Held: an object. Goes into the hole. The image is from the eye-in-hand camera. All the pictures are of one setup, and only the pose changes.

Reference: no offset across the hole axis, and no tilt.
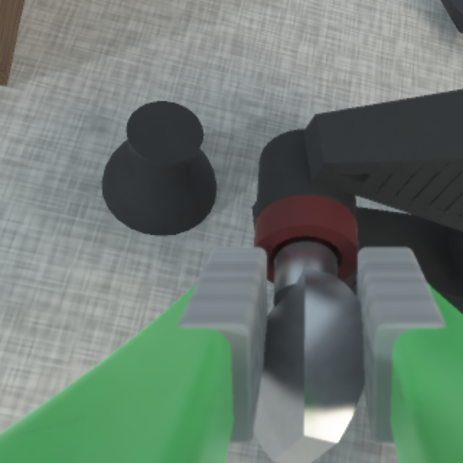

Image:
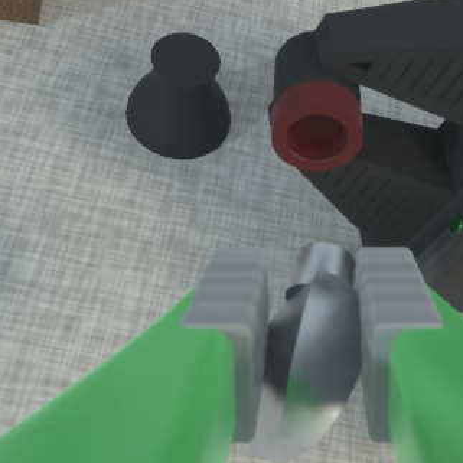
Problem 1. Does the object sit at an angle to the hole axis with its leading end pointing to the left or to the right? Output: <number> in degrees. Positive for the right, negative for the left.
12
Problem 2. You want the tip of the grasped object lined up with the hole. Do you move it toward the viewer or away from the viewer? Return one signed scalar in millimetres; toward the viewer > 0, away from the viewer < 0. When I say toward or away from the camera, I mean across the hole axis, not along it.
0.2
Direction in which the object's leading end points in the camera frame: [0.20, -0.78, 0.59]

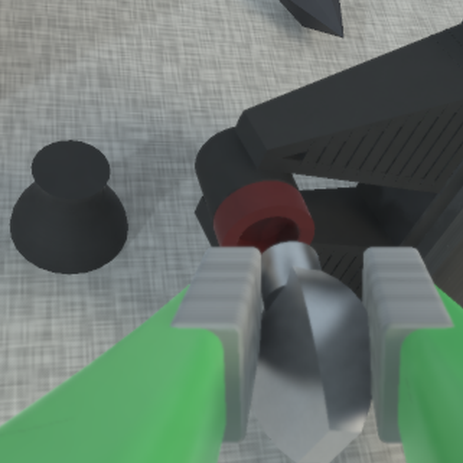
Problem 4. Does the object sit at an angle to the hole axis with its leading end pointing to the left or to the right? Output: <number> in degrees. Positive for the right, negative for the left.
7
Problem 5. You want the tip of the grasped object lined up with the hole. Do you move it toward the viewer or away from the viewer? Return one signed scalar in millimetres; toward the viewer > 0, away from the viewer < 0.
-6.7
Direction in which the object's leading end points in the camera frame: [-0.20, -0.76, 0.62]

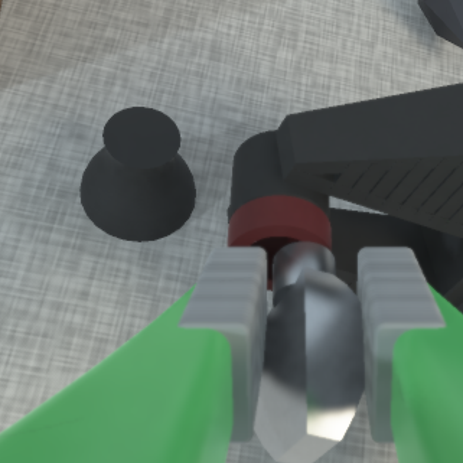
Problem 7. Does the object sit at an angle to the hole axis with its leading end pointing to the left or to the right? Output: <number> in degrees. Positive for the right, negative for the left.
0
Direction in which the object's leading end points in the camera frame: [-0.03, -0.77, 0.64]

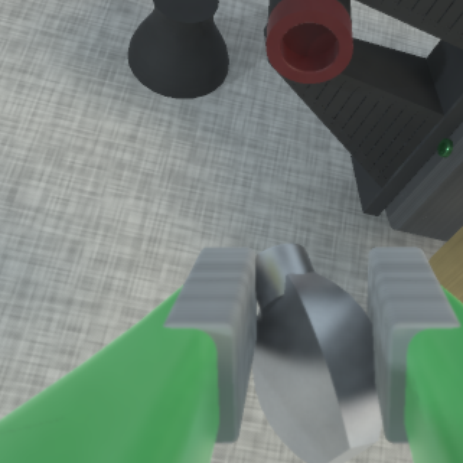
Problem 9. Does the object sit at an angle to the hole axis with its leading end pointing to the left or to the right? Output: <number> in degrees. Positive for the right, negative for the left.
-20
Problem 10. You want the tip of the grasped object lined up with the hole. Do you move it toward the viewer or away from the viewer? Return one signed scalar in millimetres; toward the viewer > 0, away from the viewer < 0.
5.8
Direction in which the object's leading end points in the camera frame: [-0.33, -0.85, 0.42]

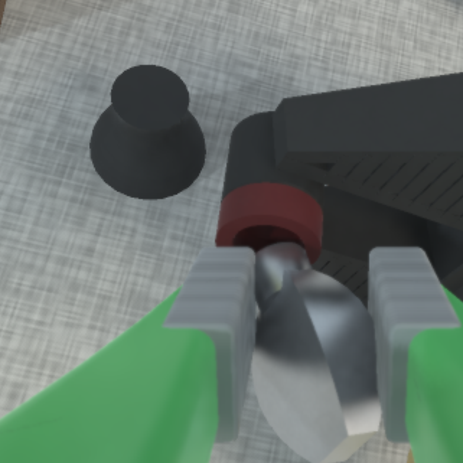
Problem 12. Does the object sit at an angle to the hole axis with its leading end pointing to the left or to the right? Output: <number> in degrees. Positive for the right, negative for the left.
-22
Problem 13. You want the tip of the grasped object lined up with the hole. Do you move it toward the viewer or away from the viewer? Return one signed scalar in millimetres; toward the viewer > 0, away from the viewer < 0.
1.0
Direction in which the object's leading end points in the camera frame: [-0.33, -0.78, 0.53]

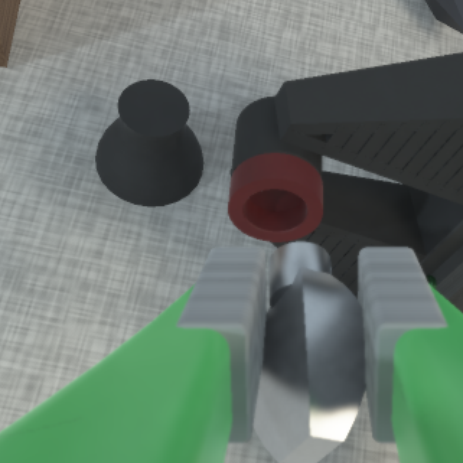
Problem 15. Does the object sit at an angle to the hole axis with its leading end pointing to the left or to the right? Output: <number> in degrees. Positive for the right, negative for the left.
-3
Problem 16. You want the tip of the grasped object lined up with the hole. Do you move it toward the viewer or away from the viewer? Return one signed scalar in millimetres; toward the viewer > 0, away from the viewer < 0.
-5.6
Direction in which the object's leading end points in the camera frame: [-0.06, -0.78, 0.63]

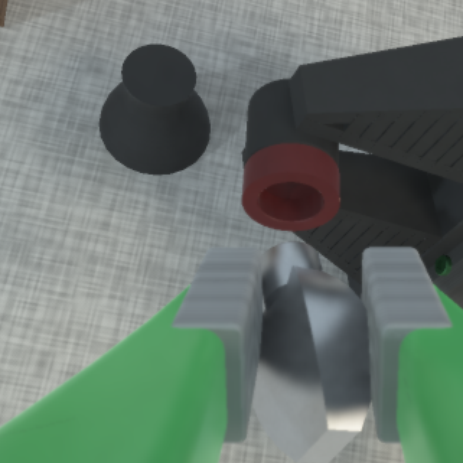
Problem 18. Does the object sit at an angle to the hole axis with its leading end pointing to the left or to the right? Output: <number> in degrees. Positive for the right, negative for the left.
-10
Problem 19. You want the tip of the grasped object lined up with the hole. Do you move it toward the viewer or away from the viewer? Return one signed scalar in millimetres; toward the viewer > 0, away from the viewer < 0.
-2.2
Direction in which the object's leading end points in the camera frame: [-0.19, -0.75, 0.64]
